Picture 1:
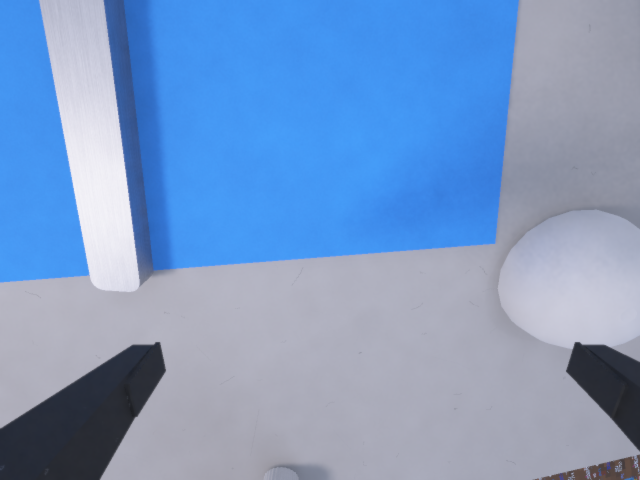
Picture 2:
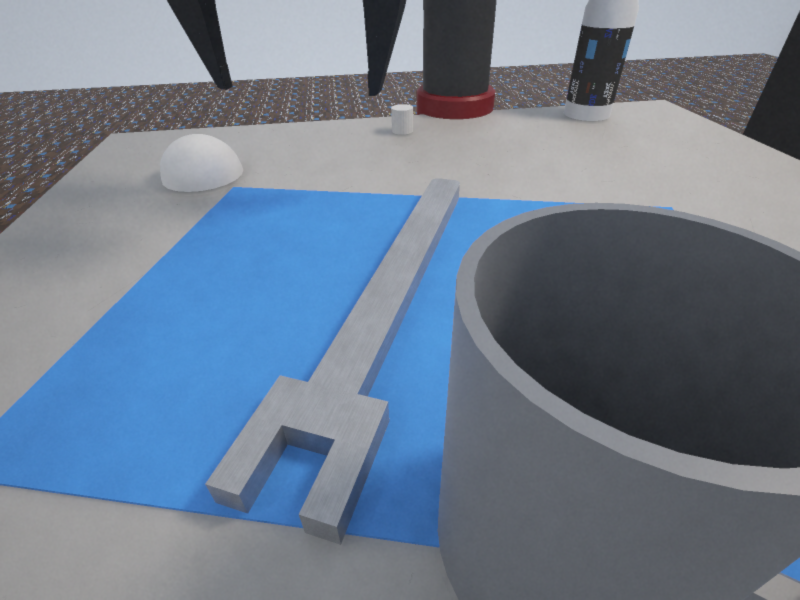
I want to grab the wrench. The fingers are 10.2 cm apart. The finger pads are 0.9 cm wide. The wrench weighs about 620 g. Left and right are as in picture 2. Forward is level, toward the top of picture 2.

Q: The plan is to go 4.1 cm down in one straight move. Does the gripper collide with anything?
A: No.
